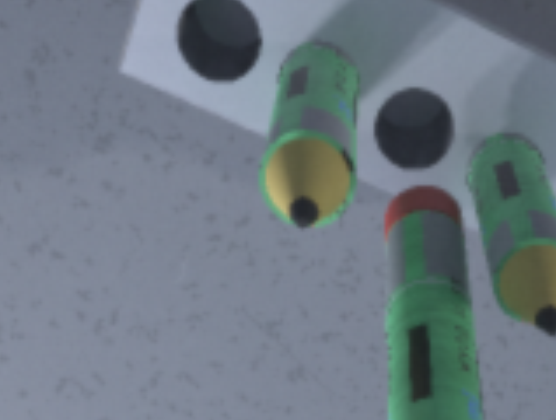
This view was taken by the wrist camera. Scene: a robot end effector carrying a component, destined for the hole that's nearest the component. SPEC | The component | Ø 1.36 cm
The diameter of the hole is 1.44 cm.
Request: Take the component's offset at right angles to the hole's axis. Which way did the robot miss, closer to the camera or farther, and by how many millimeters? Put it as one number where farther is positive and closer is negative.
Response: +11 mm
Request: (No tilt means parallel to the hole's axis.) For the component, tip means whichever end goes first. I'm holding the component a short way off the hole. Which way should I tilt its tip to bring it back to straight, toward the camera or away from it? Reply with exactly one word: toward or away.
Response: away
